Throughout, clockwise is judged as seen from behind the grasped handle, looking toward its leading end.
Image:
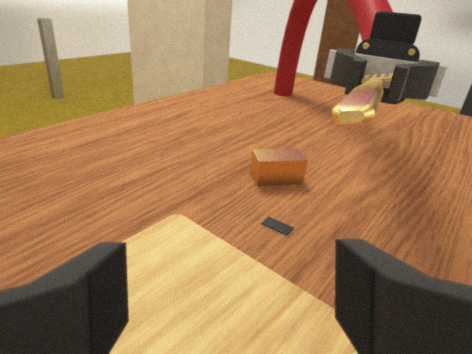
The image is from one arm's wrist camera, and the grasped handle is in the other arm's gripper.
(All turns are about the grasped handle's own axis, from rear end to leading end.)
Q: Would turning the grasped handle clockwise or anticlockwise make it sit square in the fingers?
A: anticlockwise
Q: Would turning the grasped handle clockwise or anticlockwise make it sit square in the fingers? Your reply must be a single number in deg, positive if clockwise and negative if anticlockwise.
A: -13
